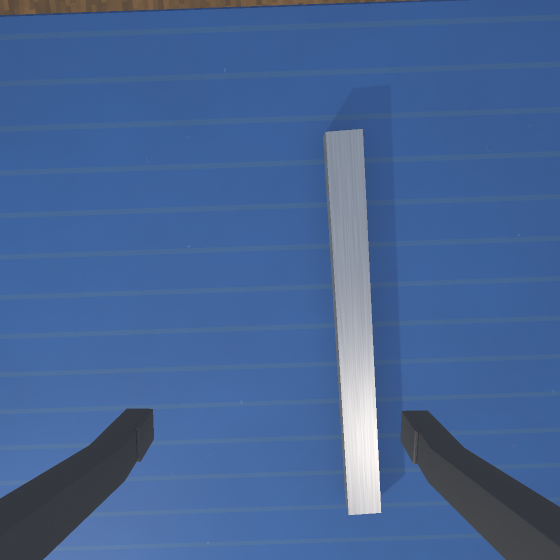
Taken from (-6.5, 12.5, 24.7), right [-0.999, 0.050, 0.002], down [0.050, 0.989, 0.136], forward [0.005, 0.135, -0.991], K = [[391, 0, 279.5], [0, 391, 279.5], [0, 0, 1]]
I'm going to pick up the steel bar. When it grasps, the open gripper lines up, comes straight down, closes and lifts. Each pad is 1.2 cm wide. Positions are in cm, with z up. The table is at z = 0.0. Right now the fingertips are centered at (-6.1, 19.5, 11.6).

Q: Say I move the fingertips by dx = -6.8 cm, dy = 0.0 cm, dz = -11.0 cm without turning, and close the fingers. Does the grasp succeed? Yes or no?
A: Yes
